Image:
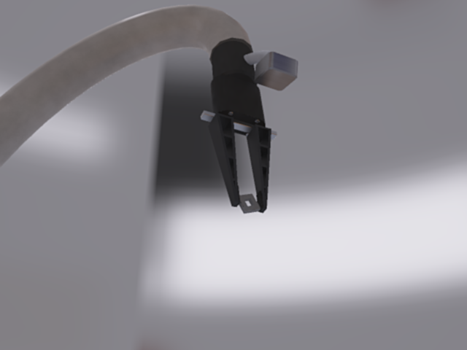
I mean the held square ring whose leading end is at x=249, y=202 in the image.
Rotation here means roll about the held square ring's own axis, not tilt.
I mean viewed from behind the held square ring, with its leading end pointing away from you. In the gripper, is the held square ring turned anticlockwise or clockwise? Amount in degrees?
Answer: 23 deg clockwise
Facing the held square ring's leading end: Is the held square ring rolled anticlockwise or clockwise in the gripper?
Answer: anticlockwise
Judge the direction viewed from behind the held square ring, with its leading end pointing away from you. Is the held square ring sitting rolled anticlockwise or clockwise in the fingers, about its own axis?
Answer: clockwise
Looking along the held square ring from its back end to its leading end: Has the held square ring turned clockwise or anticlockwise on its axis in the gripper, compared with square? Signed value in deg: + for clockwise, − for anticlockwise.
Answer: 23
